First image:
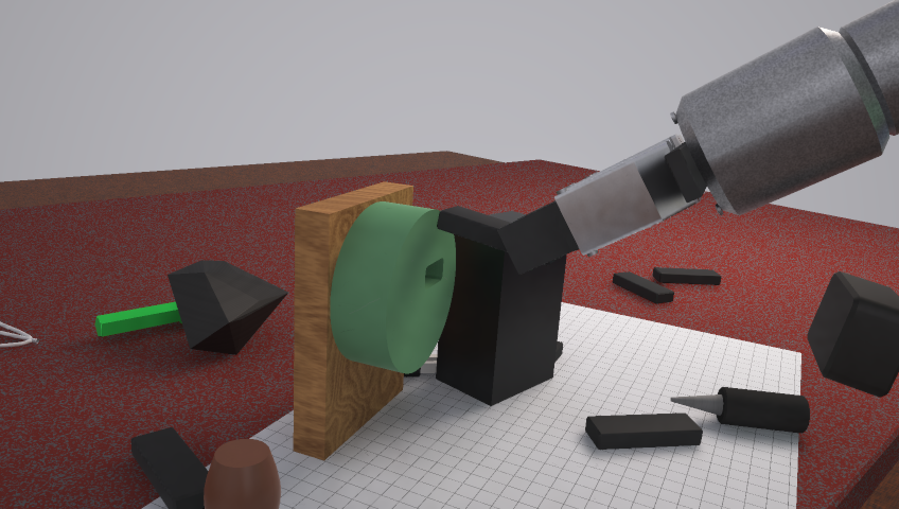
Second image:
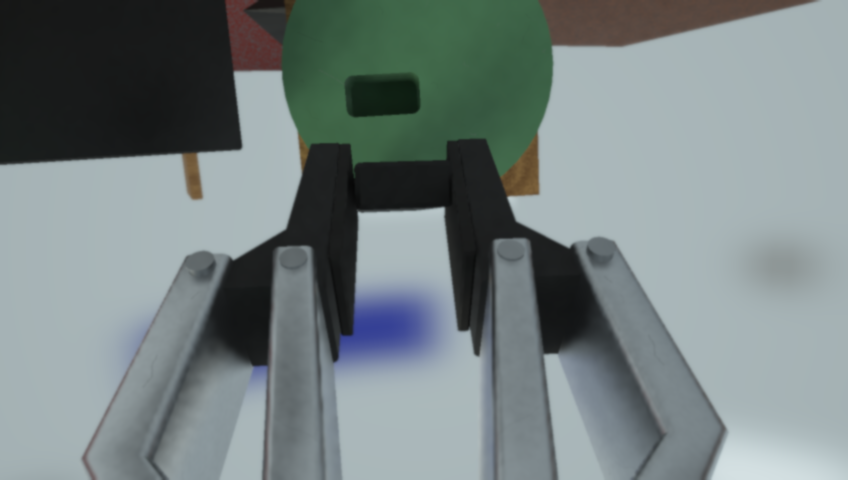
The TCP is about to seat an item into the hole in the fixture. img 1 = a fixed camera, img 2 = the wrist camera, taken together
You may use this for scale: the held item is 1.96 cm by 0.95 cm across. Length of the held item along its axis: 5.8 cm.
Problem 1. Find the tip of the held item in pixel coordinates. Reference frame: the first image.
(446, 216)
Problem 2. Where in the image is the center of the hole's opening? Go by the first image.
(434, 273)
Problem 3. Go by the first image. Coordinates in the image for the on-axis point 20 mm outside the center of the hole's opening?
(471, 280)
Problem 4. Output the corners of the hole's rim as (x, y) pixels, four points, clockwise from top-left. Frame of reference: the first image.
(425, 267), (443, 256), (442, 279), (424, 291)
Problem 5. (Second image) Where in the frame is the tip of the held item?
(389, 196)
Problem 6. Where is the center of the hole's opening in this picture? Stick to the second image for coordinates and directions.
(382, 94)
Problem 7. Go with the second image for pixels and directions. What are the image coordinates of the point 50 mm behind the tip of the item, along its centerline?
(401, 186)
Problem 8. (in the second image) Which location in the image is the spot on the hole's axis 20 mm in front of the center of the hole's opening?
(380, 88)
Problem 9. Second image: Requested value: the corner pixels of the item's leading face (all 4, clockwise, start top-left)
(359, 184), (417, 182), (418, 207), (360, 209)
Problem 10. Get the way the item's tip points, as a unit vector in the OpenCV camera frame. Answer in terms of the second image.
[-0.10, -0.05, 0.99]
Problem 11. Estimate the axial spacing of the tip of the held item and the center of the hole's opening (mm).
4.5 mm
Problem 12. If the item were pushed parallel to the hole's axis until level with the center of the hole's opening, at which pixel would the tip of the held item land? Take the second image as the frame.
(389, 194)
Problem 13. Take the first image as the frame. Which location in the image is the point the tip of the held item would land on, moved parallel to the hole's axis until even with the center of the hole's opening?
(438, 215)
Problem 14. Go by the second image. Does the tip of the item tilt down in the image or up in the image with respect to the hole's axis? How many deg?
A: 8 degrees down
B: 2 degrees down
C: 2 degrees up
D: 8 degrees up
A
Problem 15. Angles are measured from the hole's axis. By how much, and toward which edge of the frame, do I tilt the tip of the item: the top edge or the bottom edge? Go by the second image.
8° toward the top edge
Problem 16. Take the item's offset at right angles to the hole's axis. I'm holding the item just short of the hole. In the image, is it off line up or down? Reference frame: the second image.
down
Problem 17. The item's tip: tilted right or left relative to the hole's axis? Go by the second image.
left
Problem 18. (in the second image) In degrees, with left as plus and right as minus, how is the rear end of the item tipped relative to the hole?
-4°
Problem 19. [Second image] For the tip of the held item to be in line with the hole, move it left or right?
left
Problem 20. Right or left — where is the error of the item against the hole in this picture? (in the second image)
Right
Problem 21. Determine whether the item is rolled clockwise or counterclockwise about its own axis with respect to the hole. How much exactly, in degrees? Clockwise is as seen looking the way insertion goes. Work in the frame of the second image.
clockwise, 2 degrees
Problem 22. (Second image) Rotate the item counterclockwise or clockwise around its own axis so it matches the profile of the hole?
counterclockwise
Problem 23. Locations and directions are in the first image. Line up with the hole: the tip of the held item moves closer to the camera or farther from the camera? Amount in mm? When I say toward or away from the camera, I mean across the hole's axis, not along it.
farther, 8.4 mm
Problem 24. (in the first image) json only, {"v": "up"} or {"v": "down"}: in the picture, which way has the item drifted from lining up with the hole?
{"v": "up"}
